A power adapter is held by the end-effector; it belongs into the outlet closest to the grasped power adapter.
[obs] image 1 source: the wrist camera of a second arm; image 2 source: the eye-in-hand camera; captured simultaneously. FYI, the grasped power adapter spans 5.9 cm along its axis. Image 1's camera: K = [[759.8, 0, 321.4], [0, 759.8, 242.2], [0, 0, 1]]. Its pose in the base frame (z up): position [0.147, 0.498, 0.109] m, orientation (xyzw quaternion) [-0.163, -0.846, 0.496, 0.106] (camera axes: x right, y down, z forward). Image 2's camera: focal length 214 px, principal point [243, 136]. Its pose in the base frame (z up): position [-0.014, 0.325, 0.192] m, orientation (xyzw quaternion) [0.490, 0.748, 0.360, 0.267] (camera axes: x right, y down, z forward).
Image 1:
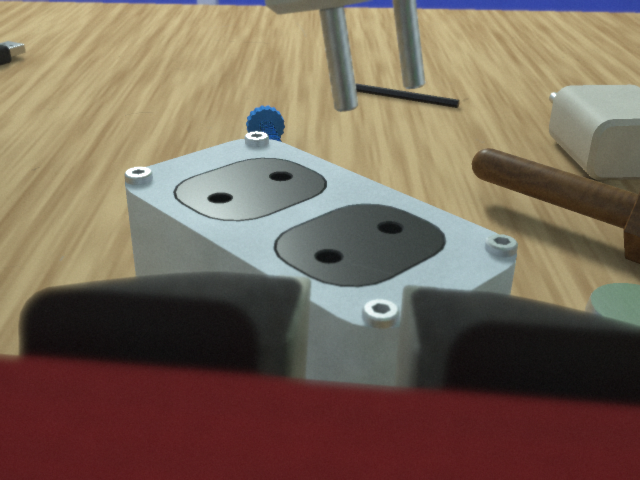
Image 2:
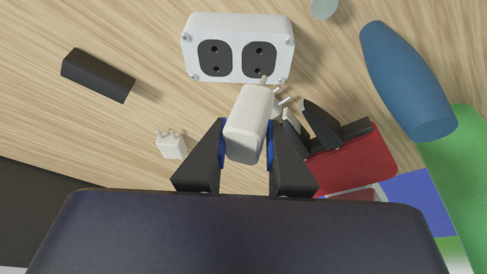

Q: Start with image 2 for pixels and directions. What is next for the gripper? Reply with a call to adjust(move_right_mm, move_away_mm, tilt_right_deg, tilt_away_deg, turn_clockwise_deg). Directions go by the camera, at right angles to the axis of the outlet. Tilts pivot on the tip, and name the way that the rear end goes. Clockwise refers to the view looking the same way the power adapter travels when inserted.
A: adjust(-3.8, -0.6, 14, 0, 0)
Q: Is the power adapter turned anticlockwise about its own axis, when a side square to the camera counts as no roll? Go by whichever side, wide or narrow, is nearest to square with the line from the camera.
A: yes
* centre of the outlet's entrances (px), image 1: [360, 241]
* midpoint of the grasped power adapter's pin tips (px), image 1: [382, 98]
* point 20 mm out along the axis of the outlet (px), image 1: [365, 154]
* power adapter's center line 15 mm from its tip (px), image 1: [371, 16]
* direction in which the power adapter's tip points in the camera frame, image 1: [0.16, 0.93, 0.33]
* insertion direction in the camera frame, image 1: [-0.02, 0.87, 0.49]
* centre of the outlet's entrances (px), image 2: [258, 61]
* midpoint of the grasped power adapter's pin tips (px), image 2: [263, 87]
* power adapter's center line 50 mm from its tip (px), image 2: [244, 138]
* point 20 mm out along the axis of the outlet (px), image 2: [258, 76]
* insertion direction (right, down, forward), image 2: [0.05, -0.80, 0.60]
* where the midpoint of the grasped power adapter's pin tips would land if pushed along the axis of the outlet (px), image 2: [263, 62]
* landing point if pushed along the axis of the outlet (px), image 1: [373, 248]
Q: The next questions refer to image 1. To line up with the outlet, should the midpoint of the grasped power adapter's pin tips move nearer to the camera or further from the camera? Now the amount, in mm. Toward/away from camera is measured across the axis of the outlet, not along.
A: further, 3 mm
